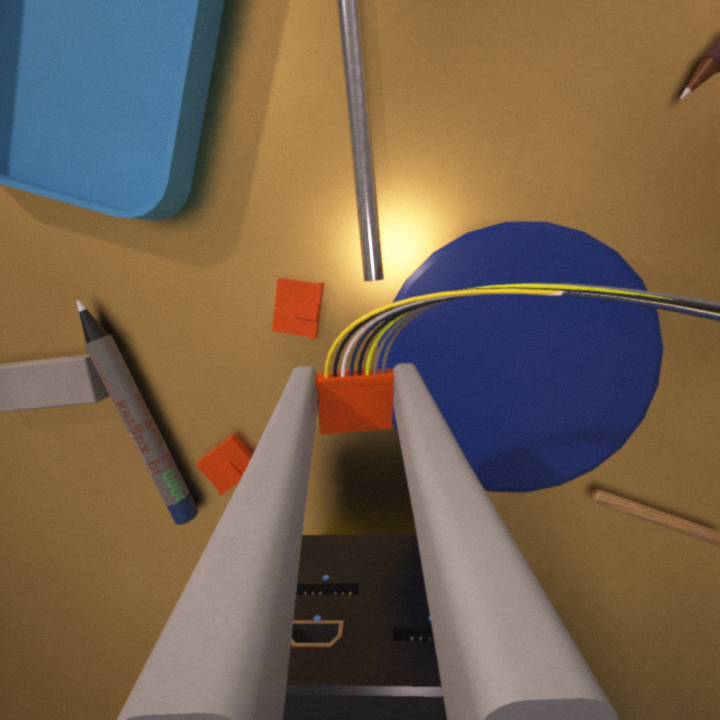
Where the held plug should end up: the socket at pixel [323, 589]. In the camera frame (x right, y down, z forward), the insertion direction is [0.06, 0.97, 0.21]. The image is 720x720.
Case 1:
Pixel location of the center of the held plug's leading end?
(355, 427)
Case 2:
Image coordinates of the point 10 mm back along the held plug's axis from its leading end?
(355, 401)
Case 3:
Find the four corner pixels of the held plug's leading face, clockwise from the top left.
(319, 426), (388, 420), (391, 429), (320, 435)
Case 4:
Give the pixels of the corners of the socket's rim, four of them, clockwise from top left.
(290, 583), (359, 583), (358, 595), (286, 595)
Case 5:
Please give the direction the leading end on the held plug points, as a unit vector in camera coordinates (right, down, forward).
[0.00, 0.90, 0.44]
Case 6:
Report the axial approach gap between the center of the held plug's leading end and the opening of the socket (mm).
52.3
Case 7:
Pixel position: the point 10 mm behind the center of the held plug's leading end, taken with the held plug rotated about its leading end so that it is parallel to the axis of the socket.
(353, 398)
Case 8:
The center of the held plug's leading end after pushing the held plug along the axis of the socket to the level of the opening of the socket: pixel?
(364, 569)
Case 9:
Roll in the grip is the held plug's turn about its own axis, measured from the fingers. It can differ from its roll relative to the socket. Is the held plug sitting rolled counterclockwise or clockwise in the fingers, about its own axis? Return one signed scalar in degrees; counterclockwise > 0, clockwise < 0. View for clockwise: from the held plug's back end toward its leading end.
7
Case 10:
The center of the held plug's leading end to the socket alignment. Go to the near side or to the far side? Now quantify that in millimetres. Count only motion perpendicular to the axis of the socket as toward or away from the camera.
7.5 mm to the near side
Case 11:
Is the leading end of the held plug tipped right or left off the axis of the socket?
left
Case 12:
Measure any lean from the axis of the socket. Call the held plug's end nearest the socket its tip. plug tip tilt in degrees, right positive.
-2
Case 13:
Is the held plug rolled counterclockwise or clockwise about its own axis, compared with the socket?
counterclockwise
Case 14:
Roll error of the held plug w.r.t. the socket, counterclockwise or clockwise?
counterclockwise
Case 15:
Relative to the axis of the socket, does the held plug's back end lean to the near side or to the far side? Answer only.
near side
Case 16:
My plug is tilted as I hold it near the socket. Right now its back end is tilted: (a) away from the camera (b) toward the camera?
b
